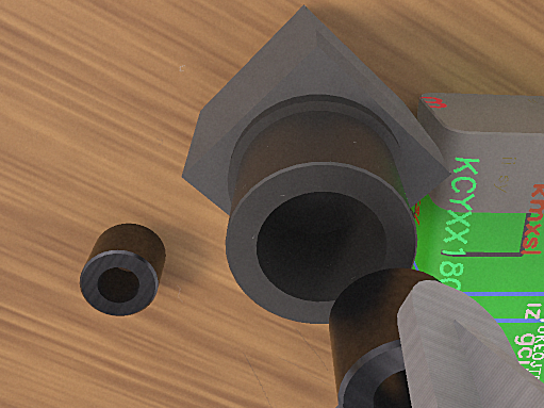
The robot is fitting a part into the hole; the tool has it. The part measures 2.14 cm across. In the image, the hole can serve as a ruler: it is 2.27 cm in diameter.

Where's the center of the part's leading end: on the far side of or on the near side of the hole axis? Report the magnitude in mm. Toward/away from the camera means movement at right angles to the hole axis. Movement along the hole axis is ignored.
Far side, 10 mm
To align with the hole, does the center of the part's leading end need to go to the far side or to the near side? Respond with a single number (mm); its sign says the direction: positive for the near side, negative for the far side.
+10
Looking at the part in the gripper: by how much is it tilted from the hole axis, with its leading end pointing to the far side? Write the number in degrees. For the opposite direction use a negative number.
-2
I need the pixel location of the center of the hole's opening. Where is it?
(321, 248)
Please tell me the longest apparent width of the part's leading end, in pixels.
128 px
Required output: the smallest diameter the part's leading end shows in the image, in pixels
99 px
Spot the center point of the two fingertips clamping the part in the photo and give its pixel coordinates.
(400, 357)
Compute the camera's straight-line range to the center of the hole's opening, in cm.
10.5 cm
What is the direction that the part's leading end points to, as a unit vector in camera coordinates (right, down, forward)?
[-0.06, -0.36, 0.93]
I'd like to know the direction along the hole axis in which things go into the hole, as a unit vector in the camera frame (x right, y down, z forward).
[-0.02, -0.34, 0.94]
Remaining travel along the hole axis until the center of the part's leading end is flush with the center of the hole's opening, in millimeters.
8 mm
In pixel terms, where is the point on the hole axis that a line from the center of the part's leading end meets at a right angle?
(323, 277)
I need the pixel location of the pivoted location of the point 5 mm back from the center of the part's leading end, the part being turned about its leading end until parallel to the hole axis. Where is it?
(397, 343)
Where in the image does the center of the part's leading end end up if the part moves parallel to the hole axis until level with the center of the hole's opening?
(386, 289)
